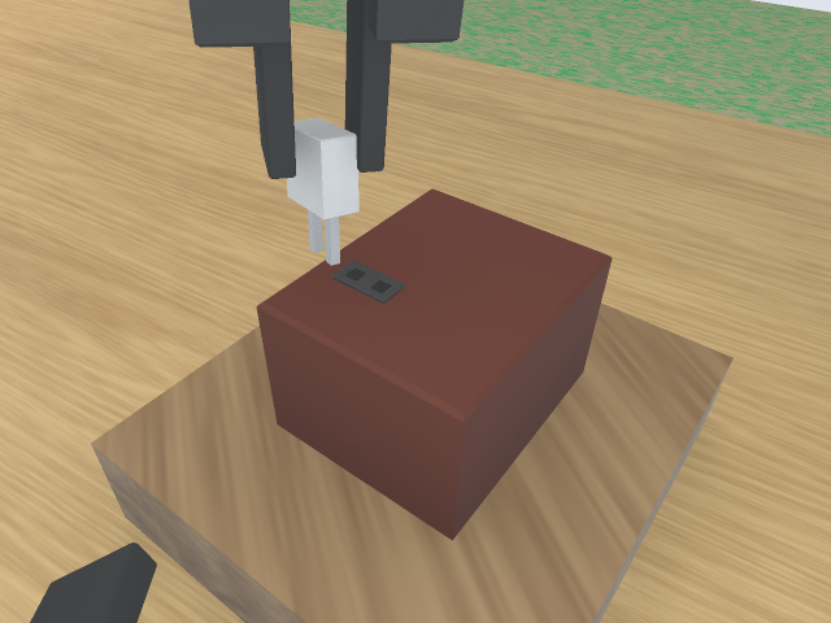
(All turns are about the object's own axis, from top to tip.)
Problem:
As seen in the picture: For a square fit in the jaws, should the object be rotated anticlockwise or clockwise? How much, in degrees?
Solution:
clockwise, 20 deg
